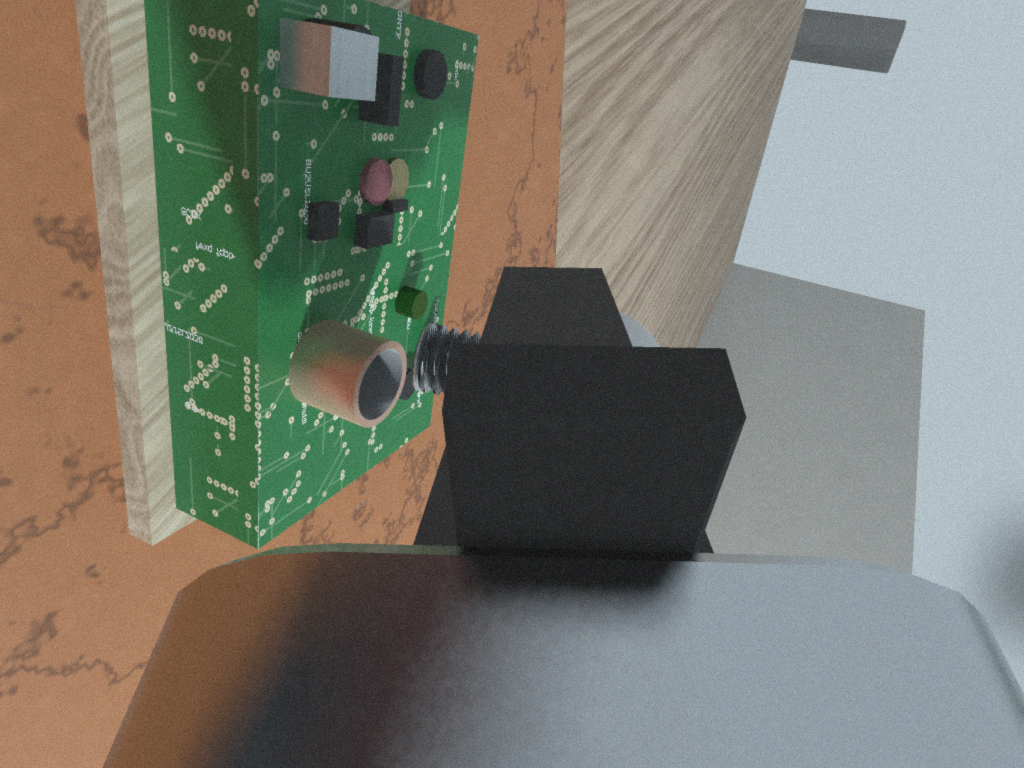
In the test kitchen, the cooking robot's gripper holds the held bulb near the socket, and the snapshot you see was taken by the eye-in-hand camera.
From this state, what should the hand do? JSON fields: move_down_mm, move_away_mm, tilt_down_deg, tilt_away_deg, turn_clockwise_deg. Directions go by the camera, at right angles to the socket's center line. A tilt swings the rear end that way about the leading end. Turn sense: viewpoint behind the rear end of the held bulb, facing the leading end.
{"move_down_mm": 6.7, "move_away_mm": -0.6, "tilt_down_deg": 8, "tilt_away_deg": -13, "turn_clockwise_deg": 0}
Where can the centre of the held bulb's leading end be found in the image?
(421, 356)
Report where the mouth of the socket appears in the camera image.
(381, 384)
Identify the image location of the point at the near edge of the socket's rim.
(362, 379)
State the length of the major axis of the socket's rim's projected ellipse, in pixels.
75 px
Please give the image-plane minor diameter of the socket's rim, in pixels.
37 px
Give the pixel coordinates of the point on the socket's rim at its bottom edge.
(368, 419)
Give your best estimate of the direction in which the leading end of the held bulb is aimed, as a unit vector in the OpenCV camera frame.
[-0.98, -0.20, 0.09]
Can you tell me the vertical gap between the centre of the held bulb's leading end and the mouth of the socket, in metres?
0.0050 m
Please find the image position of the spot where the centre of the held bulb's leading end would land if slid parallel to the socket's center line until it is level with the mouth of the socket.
(396, 347)
